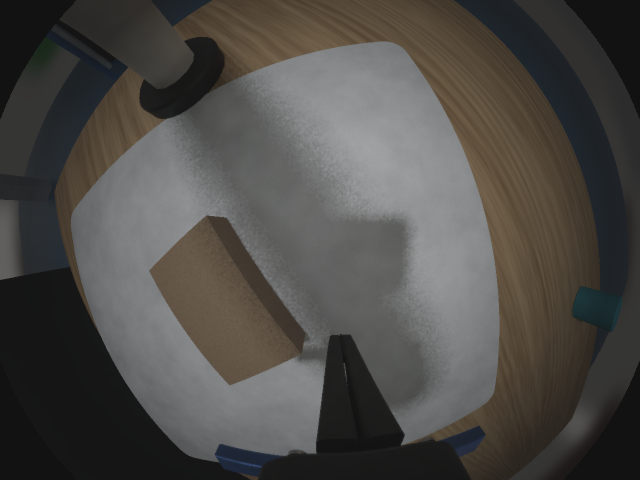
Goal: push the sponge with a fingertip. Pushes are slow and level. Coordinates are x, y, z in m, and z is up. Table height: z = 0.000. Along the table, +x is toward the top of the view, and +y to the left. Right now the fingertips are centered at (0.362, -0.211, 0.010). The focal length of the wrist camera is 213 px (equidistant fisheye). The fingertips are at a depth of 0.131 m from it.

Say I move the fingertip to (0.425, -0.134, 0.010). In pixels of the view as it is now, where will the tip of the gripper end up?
(223, 242)

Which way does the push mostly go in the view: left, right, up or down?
left

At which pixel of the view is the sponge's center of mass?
(223, 305)

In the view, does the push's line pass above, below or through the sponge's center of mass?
Above it

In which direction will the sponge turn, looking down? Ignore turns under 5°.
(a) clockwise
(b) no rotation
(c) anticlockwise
c
